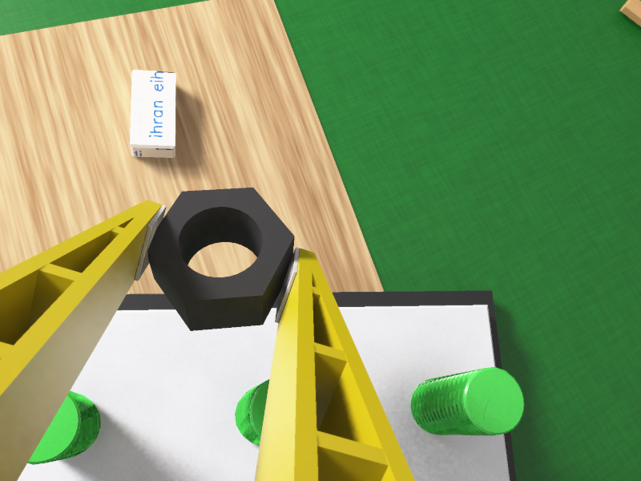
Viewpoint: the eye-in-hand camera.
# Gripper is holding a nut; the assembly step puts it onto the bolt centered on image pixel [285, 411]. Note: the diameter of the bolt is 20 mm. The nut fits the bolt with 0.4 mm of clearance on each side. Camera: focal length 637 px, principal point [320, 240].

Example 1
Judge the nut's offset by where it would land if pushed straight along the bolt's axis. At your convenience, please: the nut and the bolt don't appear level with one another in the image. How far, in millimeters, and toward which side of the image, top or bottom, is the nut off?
Toward the top, 35.5 mm

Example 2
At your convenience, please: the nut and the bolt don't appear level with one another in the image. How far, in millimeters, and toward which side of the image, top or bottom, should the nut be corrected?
Toward the bottom, 35.5 mm

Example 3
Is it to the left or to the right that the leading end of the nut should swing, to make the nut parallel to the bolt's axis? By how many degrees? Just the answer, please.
left, 7°

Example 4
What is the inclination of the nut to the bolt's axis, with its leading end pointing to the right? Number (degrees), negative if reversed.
7

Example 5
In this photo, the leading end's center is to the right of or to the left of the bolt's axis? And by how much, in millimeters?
left, 18.6 mm

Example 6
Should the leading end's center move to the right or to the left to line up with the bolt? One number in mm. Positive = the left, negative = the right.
-18.6

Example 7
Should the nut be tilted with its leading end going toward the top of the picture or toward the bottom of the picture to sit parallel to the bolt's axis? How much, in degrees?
up, 16°

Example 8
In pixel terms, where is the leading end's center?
[224, 274]

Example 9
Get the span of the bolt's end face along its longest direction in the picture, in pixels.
69 px

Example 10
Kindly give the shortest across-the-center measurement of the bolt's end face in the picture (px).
65 px

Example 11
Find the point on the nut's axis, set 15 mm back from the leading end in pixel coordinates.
[221, 245]

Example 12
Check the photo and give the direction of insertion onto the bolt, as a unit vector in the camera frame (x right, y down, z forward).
[-0.21, 0.28, 0.94]

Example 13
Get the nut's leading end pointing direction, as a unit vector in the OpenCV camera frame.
[-0.07, 0.53, 0.84]

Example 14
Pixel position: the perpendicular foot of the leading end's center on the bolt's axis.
[290, 410]

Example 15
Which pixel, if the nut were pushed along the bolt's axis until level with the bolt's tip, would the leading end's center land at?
[222, 281]

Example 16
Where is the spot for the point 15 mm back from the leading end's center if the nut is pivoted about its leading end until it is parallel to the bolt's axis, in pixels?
[228, 260]
